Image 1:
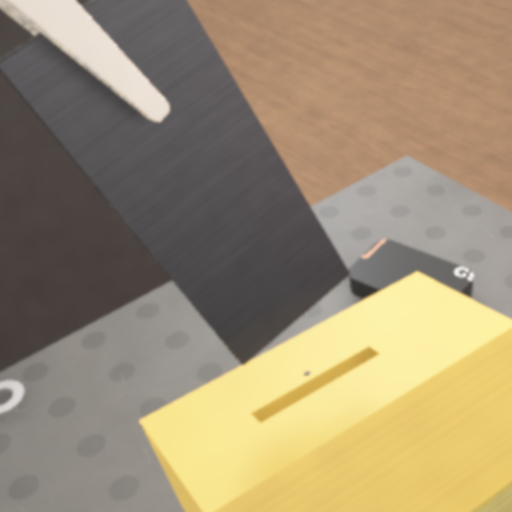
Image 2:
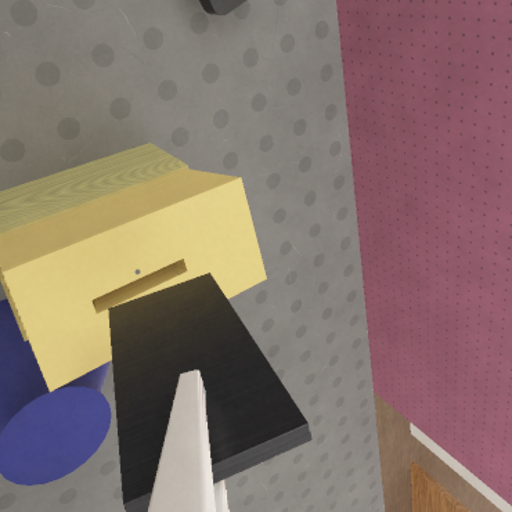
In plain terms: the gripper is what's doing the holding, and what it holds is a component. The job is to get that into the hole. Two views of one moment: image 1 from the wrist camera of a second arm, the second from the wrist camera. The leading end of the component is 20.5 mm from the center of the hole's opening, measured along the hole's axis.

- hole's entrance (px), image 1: (317, 382)
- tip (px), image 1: (295, 316)
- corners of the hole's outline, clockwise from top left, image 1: (250, 413), (369, 346), (380, 353), (260, 423)
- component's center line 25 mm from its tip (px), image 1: (244, 244)
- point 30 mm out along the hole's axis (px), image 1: (287, 288)
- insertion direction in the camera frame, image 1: [0.18, 0.82, 0.54]
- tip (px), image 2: (161, 294)
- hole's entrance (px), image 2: (141, 285)
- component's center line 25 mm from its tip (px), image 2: (172, 327)
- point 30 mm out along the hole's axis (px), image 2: (173, 309)
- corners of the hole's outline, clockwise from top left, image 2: (91, 300), (183, 258), (187, 271), (96, 314)
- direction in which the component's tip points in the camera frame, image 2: [-0.27, -0.17, 0.95]
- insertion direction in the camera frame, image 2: [-0.50, -0.09, 0.86]
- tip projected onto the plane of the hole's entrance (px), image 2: (141, 279)
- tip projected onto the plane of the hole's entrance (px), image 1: (314, 378)
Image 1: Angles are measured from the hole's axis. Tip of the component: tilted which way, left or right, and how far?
14° to the right
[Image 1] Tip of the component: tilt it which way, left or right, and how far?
14° to the left
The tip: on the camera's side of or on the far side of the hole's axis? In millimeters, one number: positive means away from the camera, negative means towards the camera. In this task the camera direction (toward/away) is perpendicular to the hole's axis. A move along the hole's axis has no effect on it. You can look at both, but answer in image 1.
+2
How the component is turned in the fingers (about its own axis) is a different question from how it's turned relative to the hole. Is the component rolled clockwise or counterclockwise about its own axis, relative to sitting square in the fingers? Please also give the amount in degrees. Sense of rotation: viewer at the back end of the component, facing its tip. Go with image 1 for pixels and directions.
0 degrees
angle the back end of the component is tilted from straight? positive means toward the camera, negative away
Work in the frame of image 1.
+5°
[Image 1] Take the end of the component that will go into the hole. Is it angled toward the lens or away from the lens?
Away from the lens
